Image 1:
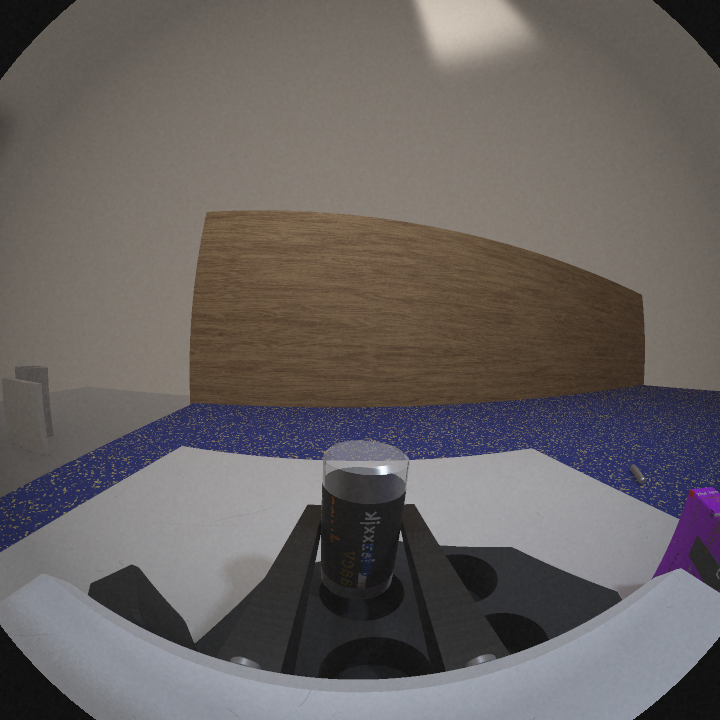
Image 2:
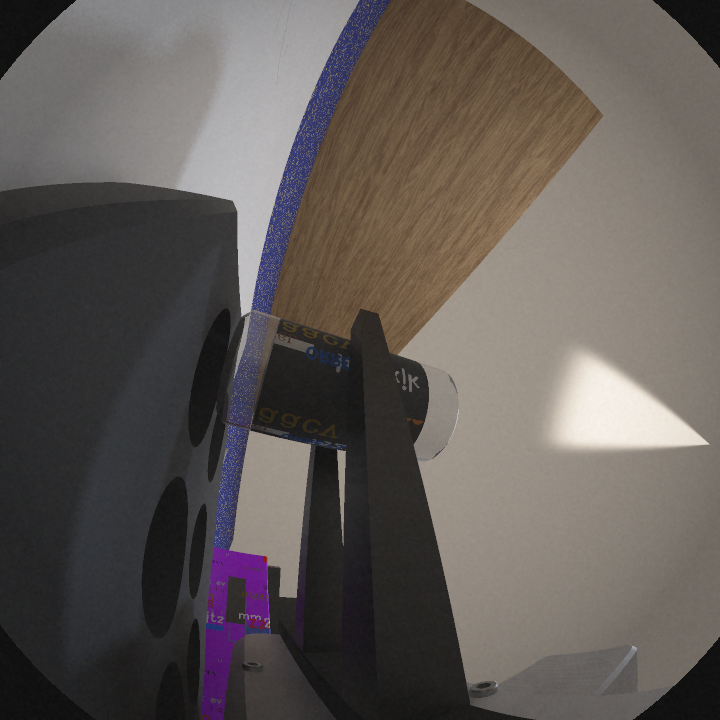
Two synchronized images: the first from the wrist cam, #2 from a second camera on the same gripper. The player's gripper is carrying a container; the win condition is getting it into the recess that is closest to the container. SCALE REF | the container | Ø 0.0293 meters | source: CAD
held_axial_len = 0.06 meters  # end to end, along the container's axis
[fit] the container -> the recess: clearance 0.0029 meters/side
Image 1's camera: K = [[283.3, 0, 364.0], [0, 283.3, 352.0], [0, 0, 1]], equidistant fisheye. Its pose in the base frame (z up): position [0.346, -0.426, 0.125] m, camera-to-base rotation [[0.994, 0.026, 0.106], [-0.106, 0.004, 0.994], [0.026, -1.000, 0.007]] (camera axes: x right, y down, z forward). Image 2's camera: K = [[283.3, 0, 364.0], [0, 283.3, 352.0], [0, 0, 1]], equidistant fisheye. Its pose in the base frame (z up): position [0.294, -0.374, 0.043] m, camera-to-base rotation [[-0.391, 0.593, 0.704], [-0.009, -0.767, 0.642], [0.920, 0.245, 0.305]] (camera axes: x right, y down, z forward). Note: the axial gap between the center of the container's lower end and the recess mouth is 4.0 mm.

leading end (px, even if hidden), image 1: (356, 578)
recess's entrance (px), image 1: (361, 590)
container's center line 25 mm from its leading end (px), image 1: (360, 534)
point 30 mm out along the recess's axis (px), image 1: (363, 538)
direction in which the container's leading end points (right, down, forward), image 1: [-0.07, 1.00, 0.00]
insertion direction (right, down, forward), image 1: [-0.03, 1.00, -0.01]
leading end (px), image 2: (230, 363)
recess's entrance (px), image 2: (211, 377)
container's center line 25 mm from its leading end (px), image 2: (322, 389)
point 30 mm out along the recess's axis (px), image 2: (324, 405)
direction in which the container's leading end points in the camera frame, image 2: [-0.90, -0.28, -0.33]
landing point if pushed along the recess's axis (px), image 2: (215, 360)
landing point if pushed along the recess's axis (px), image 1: (356, 584)
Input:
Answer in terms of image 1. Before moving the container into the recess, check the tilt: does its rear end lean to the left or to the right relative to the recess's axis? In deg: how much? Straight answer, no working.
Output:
3 degrees right
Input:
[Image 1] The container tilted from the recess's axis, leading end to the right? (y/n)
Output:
no
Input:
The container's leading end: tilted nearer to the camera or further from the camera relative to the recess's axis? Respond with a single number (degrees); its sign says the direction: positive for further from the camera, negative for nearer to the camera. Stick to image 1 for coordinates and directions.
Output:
0
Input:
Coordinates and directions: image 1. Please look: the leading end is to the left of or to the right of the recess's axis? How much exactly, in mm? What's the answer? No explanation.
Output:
2.4 mm left
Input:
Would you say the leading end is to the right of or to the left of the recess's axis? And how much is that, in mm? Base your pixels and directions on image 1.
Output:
2.4 mm left
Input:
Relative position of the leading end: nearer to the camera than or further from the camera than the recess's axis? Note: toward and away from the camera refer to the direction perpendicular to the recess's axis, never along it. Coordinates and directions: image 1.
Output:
further
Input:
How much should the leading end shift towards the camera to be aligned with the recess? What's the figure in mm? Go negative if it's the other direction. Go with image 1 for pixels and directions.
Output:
+3.9
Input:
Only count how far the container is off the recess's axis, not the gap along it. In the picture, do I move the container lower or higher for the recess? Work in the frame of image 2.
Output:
Move it lower in the picture.
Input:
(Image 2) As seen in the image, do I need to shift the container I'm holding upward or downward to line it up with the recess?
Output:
downward
